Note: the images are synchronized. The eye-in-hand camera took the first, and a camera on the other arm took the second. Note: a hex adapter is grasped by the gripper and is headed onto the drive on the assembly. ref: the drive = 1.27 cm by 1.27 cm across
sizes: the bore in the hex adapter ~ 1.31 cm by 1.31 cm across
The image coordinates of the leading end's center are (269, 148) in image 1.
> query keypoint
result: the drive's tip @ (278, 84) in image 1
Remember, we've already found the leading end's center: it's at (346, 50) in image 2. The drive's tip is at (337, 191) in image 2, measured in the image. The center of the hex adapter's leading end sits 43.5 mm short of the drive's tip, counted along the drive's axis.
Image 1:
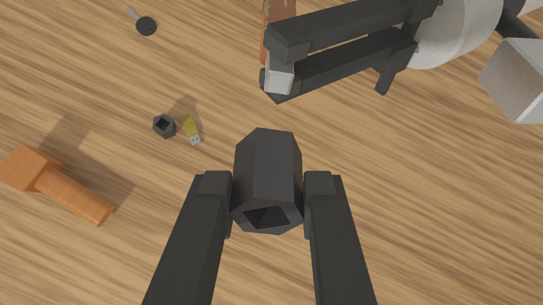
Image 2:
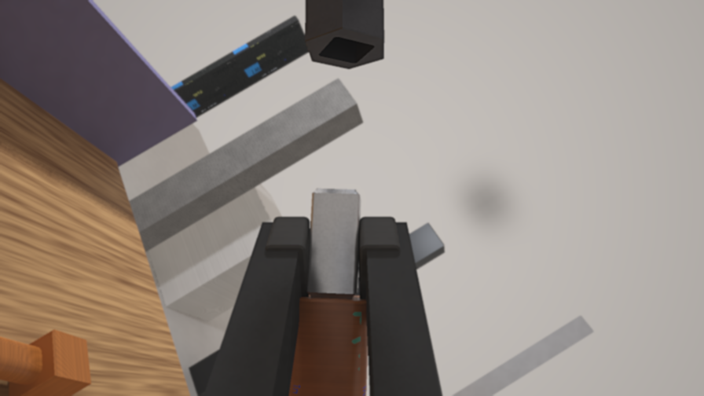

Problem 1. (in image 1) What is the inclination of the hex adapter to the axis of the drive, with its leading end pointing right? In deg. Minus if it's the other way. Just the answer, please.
0
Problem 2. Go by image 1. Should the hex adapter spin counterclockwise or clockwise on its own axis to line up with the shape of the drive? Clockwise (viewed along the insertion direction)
clockwise
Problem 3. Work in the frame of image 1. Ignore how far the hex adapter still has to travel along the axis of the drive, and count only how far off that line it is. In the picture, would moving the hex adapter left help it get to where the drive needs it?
No
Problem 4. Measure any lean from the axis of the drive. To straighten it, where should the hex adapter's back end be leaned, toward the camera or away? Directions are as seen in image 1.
It should be leaned toward the camera.
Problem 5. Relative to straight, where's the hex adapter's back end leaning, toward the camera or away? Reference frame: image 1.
It's leaning away from the camera.
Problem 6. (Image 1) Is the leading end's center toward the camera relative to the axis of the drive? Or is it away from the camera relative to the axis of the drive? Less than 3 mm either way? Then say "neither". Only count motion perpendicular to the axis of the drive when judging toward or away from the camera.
neither
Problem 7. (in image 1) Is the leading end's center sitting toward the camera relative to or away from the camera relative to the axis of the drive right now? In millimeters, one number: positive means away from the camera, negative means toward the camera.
-0.9
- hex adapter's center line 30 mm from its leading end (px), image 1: (267, 215)
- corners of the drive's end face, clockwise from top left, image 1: (270, 73), (292, 77), (287, 95), (266, 91)
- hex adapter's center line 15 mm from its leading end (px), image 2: (345, 4)
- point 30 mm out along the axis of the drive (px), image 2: (342, 88)
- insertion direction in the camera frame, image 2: [-0.04, 0.99, -0.15]
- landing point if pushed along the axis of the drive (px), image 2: (339, 194)
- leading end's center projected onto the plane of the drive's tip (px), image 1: (270, 83)
